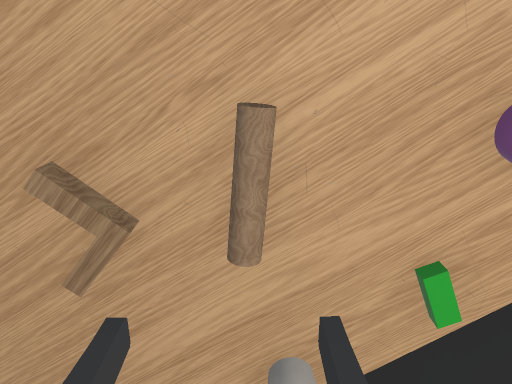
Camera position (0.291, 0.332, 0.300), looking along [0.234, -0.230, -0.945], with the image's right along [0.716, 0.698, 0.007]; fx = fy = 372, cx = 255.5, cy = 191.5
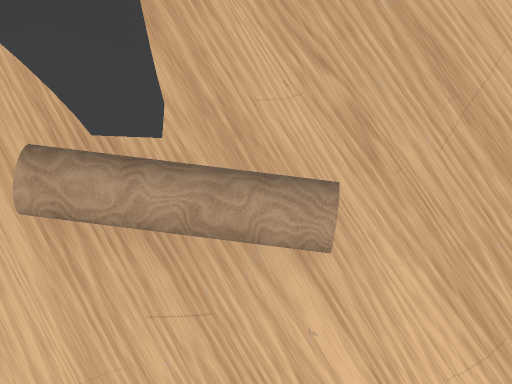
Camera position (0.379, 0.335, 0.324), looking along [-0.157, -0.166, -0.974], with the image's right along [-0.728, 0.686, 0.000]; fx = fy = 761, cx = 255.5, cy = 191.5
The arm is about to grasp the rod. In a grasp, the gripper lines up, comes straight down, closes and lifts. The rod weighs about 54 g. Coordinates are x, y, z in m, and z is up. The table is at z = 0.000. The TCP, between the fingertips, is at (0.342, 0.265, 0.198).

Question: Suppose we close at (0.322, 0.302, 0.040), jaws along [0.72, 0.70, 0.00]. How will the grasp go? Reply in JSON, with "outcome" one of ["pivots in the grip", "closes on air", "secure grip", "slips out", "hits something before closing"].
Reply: {"outcome": "closes on air"}
